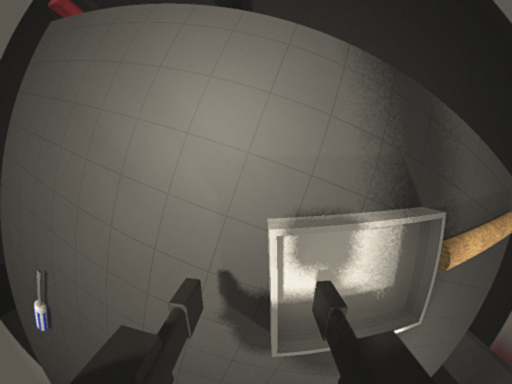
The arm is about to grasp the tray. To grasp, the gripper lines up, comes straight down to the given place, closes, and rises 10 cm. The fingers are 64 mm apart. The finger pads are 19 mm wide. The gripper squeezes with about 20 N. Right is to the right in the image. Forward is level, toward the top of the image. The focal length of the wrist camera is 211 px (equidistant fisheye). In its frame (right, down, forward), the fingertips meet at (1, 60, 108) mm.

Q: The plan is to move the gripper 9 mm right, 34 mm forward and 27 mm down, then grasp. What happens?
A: A finger hits the tray on the way in.
